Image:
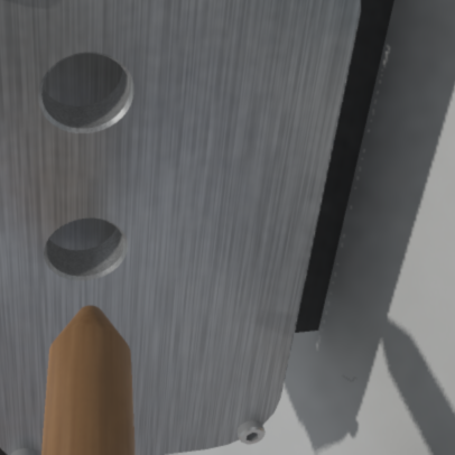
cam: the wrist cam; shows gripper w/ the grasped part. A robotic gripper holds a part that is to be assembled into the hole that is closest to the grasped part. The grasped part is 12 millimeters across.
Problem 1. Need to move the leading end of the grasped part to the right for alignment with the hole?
Yes
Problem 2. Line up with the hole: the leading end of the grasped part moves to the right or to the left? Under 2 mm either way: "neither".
neither
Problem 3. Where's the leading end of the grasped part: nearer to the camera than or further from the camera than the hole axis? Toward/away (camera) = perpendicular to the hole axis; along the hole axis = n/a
Further
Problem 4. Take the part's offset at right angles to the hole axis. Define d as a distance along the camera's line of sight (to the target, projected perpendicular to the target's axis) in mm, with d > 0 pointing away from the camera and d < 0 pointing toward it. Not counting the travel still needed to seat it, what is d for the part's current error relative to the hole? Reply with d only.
5.8
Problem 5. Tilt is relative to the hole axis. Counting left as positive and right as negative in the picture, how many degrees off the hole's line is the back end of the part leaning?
8°
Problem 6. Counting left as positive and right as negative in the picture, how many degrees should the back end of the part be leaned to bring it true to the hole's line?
-8°
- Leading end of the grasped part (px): (90, 313)
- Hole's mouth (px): (86, 250)
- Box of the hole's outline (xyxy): [47, 220, 124, 278]
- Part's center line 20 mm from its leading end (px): (88, 443)
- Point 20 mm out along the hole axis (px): (104, 360)
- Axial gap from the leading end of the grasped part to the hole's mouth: 7.4 mm
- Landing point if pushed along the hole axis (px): (84, 276)
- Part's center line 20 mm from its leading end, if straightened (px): (110, 441)
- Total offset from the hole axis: 5.8 mm
